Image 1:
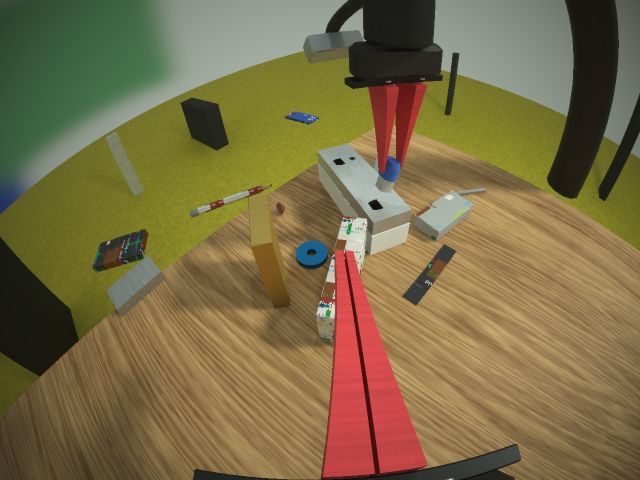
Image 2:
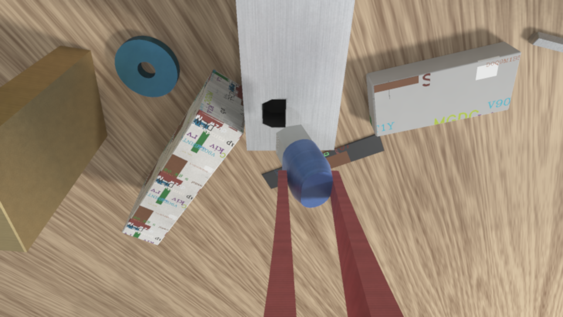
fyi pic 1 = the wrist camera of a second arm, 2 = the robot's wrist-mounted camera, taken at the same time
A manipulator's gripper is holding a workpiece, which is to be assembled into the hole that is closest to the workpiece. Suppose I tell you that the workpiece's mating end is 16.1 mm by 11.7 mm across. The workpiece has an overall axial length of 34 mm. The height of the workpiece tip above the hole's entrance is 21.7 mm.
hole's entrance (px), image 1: (375, 205)
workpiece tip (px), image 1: (382, 188)
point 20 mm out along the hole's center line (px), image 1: (376, 190)
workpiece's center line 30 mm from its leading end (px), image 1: (391, 163)
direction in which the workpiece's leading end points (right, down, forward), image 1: [-0.20, 0.74, 0.64]
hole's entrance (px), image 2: (274, 113)
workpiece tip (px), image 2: (288, 140)
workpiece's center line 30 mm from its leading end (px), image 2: (312, 183)
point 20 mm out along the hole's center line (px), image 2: (274, 136)
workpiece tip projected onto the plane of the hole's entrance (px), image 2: (286, 115)
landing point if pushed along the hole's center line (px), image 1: (380, 204)
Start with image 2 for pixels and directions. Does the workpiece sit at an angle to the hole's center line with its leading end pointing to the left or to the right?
left
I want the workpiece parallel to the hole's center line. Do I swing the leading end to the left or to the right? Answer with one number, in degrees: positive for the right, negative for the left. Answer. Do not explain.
17
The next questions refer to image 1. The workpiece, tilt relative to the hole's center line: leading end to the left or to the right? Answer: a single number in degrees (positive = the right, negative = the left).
-14
